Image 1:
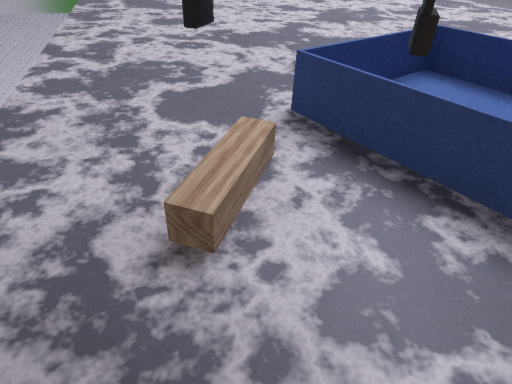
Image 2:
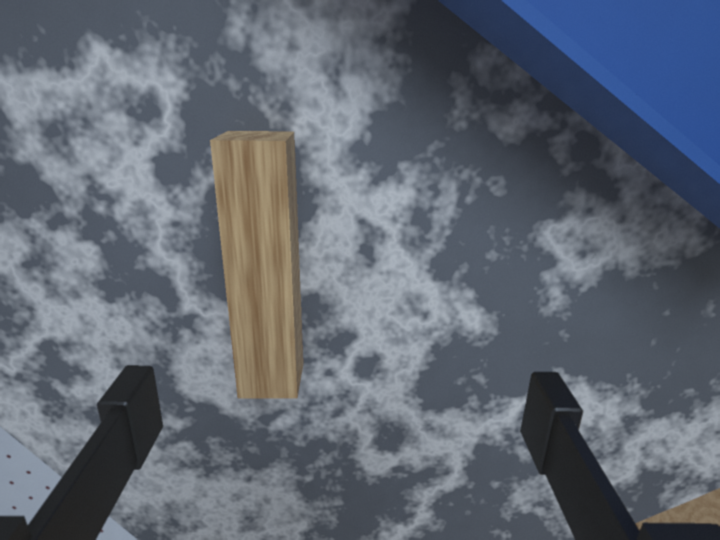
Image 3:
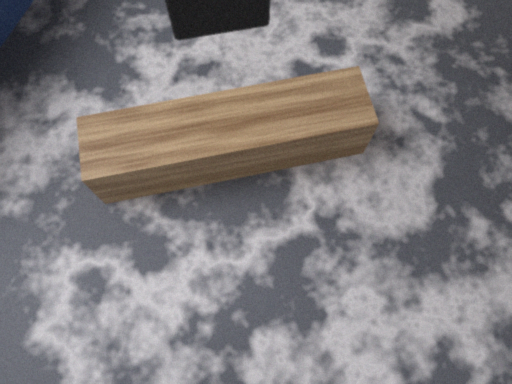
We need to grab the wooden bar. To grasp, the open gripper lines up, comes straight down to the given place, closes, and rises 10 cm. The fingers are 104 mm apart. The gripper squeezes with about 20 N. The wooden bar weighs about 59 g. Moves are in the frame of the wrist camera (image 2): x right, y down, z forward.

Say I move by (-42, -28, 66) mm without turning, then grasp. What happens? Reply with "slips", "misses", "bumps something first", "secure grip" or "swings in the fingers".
misses
